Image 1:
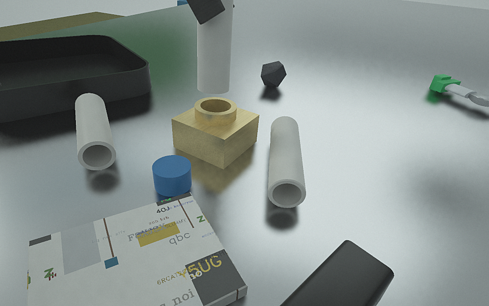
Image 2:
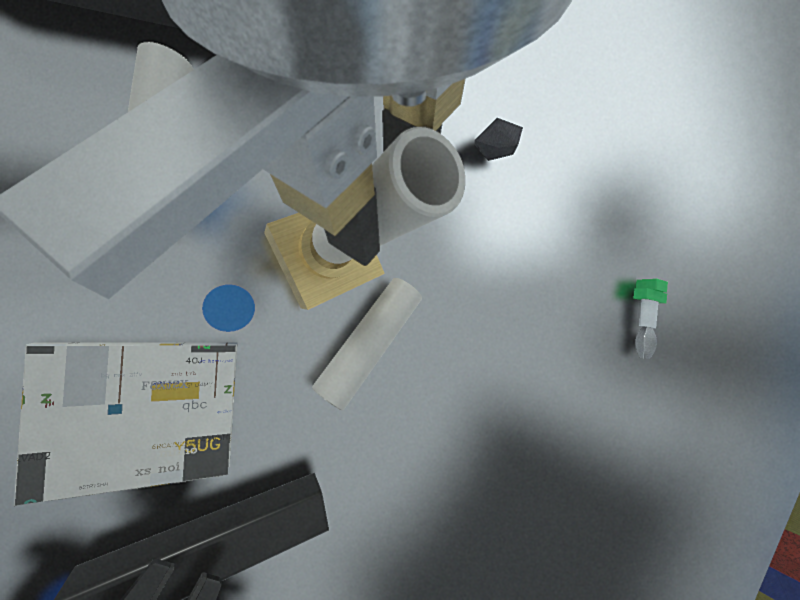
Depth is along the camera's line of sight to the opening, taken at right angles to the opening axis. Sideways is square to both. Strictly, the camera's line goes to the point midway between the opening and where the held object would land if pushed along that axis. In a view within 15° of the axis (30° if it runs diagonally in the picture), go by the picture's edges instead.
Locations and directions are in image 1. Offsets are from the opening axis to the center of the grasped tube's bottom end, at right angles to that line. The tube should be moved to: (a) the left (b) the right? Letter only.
b
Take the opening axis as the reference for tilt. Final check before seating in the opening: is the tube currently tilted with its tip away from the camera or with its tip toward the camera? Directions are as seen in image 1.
It is tilted with its tip 4° toward the camera.
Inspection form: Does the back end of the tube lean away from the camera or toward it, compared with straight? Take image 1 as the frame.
The back end leans 4° away from the camera.
